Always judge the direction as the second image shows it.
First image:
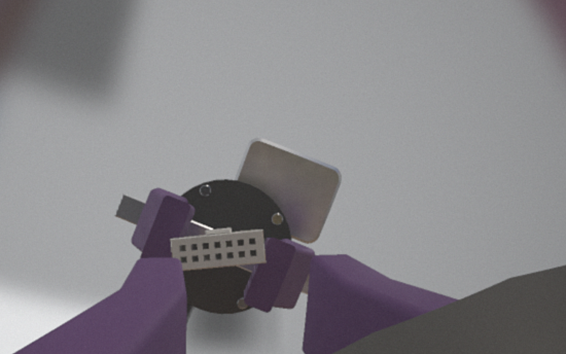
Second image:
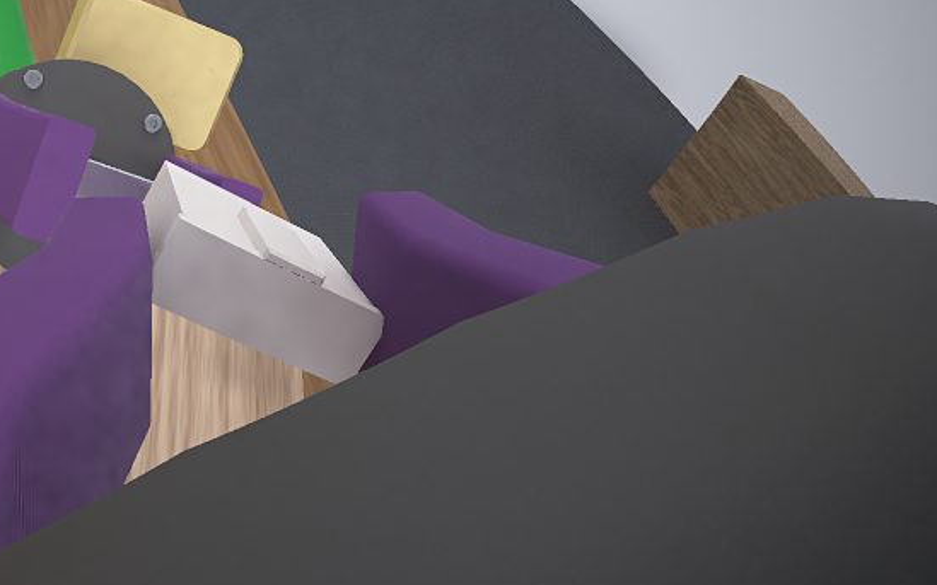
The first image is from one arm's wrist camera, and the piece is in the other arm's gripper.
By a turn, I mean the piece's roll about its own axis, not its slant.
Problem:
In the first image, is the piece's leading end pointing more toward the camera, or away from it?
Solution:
toward

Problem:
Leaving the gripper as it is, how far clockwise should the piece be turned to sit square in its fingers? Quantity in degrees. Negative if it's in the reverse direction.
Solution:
-28
